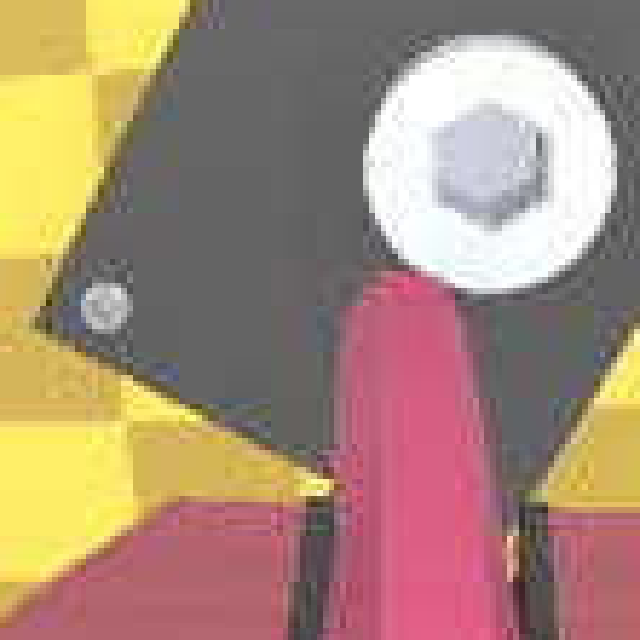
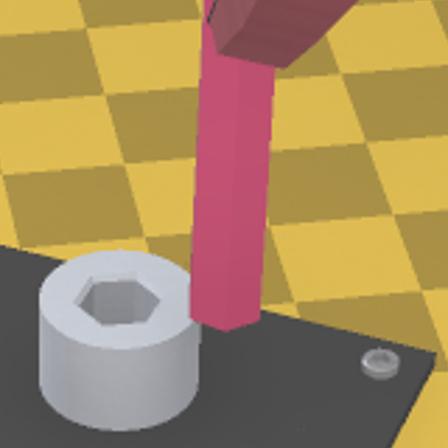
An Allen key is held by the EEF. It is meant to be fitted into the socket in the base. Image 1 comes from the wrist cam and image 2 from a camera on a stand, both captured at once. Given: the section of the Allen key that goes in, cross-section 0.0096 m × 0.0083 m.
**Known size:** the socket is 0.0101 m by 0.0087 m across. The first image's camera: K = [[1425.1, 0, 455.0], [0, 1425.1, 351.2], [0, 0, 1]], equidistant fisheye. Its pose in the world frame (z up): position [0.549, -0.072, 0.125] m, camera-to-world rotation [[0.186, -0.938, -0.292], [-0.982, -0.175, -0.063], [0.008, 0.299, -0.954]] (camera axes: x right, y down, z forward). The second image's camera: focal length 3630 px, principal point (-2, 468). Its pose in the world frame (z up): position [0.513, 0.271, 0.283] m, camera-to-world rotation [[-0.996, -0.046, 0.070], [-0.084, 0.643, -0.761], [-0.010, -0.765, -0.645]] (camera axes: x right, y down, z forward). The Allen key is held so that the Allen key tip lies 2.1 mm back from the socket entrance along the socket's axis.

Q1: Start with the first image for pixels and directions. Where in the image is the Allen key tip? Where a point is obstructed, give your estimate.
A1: (404, 321)

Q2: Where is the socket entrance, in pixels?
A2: (490, 170)

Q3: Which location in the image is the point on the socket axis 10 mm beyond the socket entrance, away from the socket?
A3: (494, 195)

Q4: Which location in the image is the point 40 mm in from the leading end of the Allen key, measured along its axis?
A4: (416, 548)

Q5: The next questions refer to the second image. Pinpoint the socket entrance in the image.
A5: (119, 298)

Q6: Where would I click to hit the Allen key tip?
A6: (223, 311)

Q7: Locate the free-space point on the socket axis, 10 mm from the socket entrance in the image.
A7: (120, 231)

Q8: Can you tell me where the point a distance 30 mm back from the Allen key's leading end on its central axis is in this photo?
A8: (235, 96)

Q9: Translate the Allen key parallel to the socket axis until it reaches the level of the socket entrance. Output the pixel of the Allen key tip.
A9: (223, 325)

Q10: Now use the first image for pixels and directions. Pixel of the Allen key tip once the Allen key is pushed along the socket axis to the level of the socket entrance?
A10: (405, 314)

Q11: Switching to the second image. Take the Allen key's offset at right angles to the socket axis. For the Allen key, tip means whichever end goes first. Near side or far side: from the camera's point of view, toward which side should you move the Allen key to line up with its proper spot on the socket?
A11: Far side

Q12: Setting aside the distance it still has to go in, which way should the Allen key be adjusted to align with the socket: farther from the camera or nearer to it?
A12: Farther

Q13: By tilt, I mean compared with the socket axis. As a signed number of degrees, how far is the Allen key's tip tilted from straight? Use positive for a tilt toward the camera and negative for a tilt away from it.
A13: +2.5°

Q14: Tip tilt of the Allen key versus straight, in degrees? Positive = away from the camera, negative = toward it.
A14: -2.5°

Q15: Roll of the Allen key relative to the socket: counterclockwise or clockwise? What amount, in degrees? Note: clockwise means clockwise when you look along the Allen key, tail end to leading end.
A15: counterclockwise, 21.4 degrees

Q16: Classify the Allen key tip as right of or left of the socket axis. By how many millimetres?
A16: right, 12.6 mm

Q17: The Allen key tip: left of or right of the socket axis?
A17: right

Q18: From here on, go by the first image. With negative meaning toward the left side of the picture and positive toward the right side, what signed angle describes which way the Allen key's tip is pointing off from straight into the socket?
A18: -2.4°

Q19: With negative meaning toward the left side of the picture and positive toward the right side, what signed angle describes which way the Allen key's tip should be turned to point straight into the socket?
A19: +2.4°
